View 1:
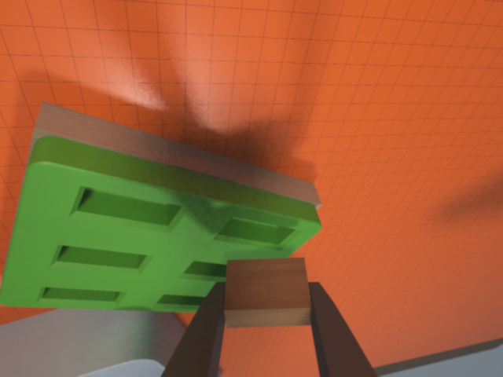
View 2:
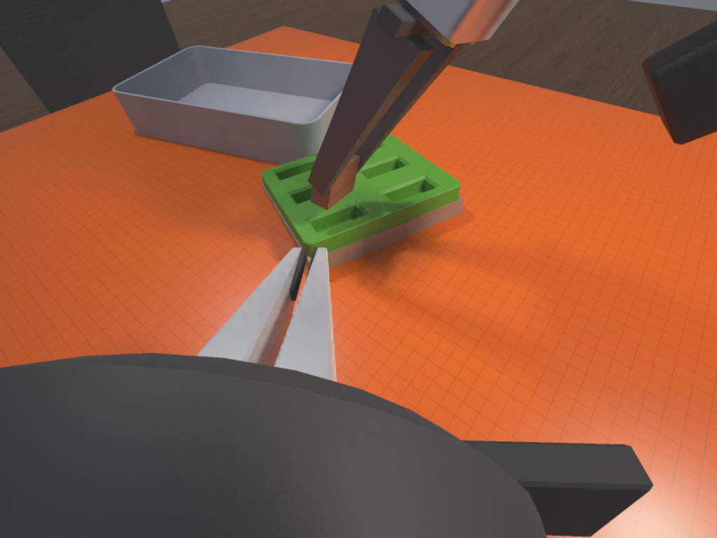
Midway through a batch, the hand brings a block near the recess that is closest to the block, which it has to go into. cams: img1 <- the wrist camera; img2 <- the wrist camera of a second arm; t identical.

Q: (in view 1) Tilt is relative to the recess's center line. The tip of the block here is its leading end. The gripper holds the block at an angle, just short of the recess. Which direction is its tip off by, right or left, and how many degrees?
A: Right, 8 degrees
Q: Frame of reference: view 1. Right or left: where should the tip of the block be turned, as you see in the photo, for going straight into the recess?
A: left
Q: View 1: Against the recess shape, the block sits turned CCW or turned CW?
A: CCW
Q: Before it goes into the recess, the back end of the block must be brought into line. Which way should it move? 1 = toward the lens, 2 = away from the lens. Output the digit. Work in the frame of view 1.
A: 2
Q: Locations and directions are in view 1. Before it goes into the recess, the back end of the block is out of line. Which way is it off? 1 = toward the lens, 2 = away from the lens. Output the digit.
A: 1
